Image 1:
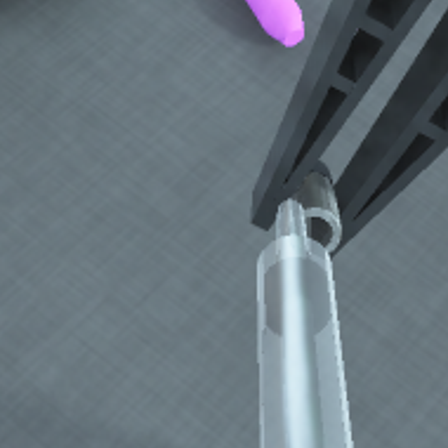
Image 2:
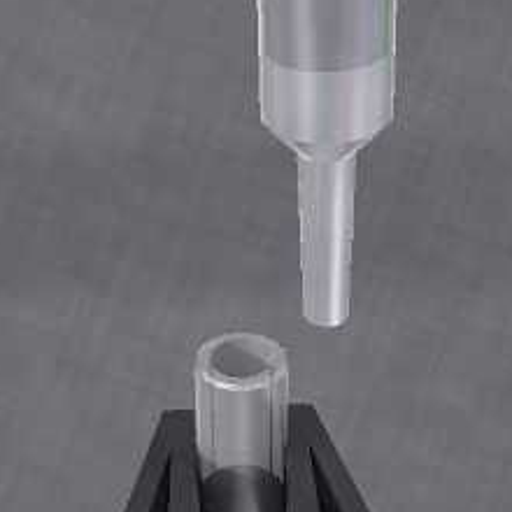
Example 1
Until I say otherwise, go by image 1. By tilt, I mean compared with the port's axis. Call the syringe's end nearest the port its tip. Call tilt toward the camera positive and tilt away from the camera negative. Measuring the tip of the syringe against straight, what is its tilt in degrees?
+3.3°

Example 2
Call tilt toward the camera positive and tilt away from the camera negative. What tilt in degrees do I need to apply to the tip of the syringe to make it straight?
-3.3°

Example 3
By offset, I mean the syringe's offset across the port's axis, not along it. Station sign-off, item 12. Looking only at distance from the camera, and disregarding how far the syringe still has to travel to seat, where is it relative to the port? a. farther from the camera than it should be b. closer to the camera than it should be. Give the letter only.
b

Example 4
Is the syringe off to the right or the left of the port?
It's off to the left.

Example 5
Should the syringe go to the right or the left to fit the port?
It should go to the right.
